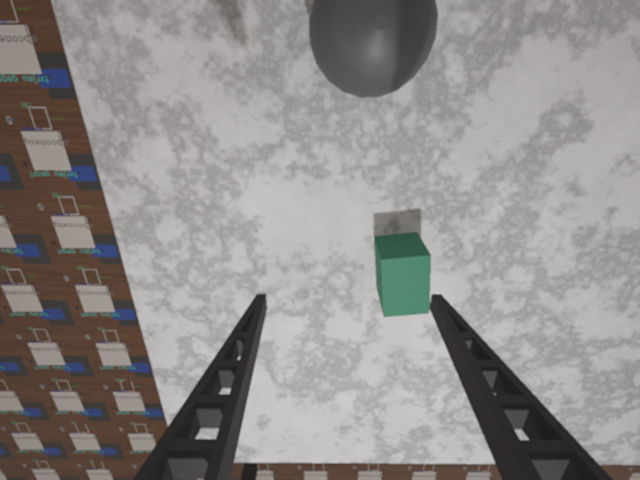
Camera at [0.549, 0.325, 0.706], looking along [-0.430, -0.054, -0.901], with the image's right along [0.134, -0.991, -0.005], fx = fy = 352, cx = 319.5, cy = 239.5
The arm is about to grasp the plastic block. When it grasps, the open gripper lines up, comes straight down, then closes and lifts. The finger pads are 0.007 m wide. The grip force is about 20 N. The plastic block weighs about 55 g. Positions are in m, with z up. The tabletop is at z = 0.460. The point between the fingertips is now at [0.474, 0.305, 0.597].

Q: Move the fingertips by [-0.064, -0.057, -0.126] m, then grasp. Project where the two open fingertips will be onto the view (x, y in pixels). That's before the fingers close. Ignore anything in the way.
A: [356, 281] and [434, 281]

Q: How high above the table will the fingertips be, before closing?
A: 0.011 m

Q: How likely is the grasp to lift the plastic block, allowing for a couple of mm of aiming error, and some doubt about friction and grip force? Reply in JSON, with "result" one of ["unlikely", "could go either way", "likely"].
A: {"result": "likely"}

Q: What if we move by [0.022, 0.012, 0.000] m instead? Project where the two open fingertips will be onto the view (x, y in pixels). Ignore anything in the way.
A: [236, 244] and [413, 244]

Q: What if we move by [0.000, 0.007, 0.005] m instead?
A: [246, 307] and [416, 307]
